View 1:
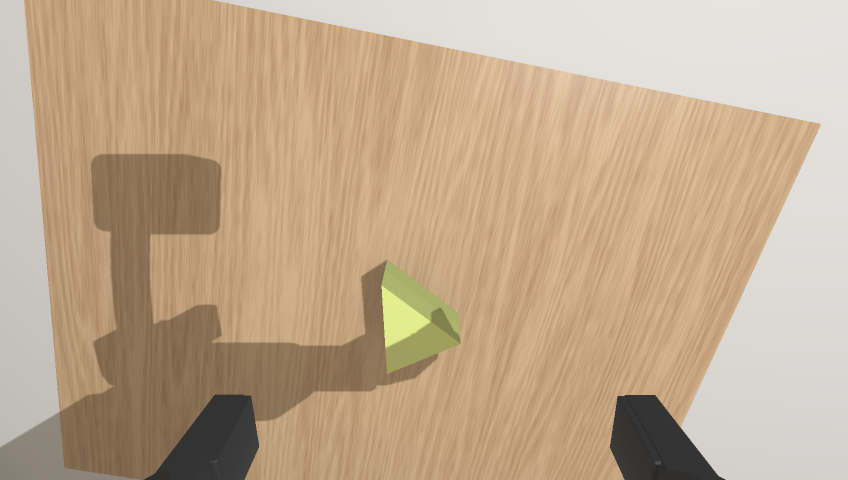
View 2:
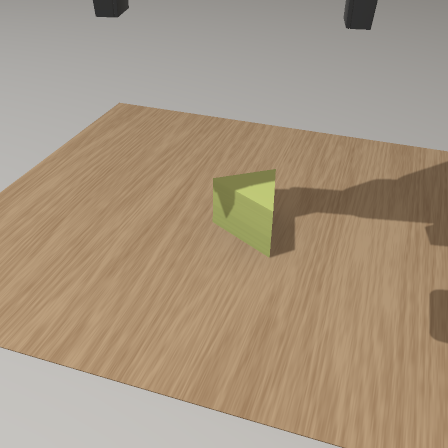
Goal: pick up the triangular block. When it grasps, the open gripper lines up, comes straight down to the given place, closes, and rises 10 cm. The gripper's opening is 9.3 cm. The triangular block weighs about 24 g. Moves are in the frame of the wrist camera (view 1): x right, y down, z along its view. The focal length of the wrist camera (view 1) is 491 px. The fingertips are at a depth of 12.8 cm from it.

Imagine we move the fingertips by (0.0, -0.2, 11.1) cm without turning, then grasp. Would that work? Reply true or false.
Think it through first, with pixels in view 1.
Open fingertips: (334, 332) and (526, 332)
Their height above the table: 2.7 cm
Way in: clear.
The fingers overlap it by 0.4 cm from their tips.
Width at the pads: 3.5 cm
Once gripped, the pads press on it head-on.
Weight: about 24 g
Center of mass: (411, 319), 0.4 cm horizontally from the middle of where it's gripped
The pads can hold that.
Answer: true

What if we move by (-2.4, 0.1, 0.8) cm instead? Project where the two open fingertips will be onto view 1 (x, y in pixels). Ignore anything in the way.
(180, 412) and (516, 413)

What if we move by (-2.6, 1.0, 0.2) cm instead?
(158, 457) and (510, 458)
